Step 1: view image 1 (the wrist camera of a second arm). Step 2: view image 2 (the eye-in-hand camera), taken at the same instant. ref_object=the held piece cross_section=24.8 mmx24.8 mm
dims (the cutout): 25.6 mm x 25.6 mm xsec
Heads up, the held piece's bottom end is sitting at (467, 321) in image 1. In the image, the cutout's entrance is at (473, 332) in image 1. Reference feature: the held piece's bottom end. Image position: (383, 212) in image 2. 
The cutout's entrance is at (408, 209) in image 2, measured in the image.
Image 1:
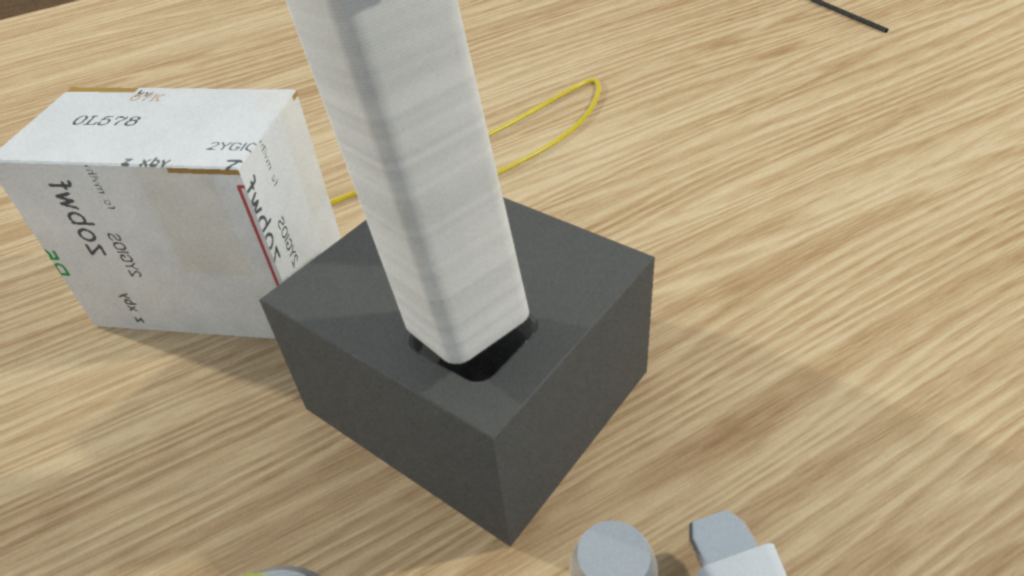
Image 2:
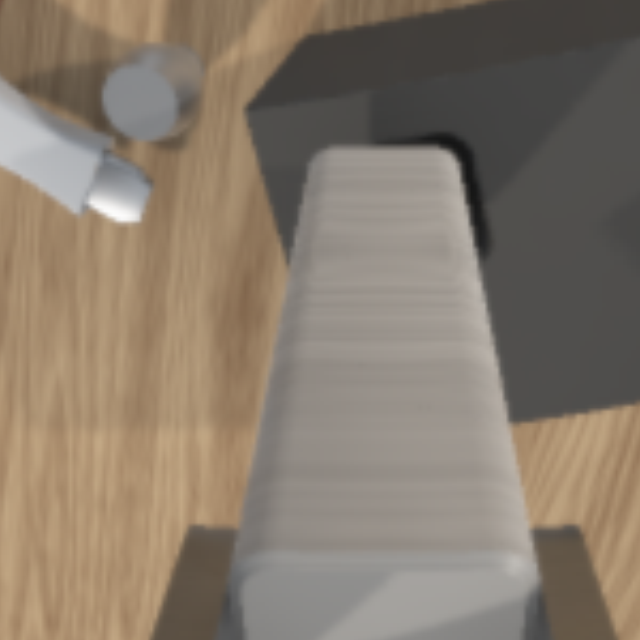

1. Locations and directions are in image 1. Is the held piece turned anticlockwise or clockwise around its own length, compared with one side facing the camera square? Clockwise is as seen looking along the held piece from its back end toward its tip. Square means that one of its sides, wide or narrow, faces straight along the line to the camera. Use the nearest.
anticlockwise

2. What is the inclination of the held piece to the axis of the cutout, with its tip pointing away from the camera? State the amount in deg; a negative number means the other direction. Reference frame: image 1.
-6

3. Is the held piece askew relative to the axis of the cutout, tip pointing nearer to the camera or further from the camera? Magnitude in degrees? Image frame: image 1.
nearer, 6°

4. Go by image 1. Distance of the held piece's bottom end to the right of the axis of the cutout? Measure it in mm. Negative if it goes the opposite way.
-1.0

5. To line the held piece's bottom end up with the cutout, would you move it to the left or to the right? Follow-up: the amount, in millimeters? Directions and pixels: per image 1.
right, 1.0 mm

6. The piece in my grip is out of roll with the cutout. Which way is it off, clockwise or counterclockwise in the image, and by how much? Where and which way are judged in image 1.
Clockwise, by 13°.

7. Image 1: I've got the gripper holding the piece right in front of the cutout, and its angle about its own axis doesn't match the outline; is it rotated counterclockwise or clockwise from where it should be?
It's rotated 13° clockwise from where it should be.

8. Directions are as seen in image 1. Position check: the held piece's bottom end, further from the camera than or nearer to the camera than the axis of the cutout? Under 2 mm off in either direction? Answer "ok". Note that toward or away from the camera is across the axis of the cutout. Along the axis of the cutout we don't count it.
nearer

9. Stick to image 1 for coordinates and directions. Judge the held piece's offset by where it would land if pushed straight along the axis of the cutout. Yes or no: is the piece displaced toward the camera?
Yes

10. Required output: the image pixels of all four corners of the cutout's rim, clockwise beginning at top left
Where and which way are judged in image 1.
(404, 342), (466, 285), (542, 321), (480, 385)

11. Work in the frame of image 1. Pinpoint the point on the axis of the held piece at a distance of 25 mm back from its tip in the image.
(443, 240)

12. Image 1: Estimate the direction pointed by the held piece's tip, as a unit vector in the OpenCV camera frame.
[0.19, 0.77, 0.61]

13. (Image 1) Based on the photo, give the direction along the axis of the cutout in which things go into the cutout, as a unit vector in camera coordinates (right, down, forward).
[0.08, 0.73, 0.68]

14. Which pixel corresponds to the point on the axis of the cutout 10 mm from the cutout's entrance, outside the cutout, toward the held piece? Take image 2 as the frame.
(401, 233)

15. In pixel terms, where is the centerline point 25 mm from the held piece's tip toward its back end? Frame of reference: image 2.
(383, 280)

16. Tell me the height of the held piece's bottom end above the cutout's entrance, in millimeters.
8.5 mm

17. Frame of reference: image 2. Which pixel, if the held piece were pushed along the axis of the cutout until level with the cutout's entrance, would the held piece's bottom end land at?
(390, 192)

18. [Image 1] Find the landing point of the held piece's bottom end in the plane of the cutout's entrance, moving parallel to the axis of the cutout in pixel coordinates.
(471, 344)

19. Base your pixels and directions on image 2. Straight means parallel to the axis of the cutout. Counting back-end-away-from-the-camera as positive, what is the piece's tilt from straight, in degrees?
-4 degrees
